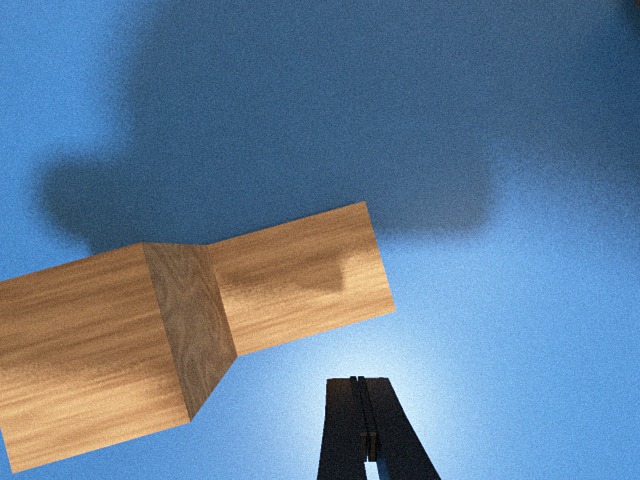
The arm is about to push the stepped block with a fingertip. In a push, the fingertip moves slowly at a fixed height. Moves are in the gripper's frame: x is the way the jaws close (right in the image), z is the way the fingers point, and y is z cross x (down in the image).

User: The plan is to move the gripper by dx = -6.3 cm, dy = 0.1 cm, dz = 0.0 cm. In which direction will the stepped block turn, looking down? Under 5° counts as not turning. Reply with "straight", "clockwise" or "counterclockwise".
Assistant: clockwise

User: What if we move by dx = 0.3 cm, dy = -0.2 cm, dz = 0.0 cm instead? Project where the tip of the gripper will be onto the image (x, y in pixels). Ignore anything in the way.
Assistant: (367, 378)

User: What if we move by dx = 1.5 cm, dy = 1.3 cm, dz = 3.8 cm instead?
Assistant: (389, 358)

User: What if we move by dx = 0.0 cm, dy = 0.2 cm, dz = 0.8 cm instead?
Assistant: (353, 379)
